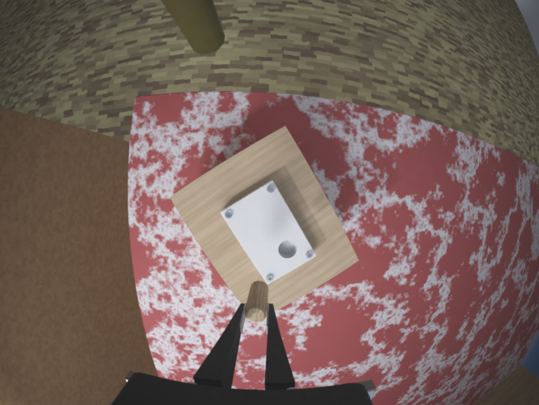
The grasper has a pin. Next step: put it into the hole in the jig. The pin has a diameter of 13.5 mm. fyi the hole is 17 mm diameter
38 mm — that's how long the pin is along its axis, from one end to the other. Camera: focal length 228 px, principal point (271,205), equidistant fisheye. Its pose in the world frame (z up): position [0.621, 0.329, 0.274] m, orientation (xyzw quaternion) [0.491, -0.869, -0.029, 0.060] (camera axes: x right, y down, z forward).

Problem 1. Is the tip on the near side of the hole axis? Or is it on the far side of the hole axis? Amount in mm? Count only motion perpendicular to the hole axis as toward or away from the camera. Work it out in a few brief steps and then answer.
Tip at (259,287), hole at (287,249)
Gap along the axis ≈ 41.6 mm
Pushed straight in, it lands at (258,267)
Its miss has a component of 10.3 px to the far side
Scale that way ≈ 1.03 px/mm
Offset = 10.3 / 1.03 = 10.0 mm
Final answer: Far side, 10.0 mm
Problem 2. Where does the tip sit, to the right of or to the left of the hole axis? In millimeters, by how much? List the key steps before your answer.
Tip at (259,287), hole at (287,249)
Gap along the axis ≈ 41.6 mm
Pushed straight in, it lands at (258,267)
Its miss has a component of 33.0 px left
Scale that way ≈ 1.11 px/mm
Offset = 33.0 / 1.11 = 29.7 mm
Final answer: Left, 29.7 mm
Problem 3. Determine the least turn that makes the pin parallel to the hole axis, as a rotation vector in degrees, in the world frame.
[4, -3, 0]
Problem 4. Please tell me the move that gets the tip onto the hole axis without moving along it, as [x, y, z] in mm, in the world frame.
[0.5, -31.4, 0.0]
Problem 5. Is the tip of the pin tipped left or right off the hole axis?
Right
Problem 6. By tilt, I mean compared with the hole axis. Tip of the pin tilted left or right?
Right
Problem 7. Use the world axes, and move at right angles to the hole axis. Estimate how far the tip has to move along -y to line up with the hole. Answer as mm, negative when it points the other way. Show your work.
Move right ≈ 29.8 mm, along [-0.30, -0.95, 0.00]
Move to the far side ≈ -9.9 mm, along [-0.95, 0.30, 0.00]
y: 29.8 × -0.95 + -9.9 × 0.3 = -31.3 mm
Final answer: 31.3
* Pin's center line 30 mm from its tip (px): (256,308)
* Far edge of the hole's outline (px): (289,257)
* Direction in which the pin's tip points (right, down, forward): [0.01, -0.09, 1.00]
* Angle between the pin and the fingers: 0°
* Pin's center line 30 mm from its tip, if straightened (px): (260,309)
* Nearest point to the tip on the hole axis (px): (295,266)
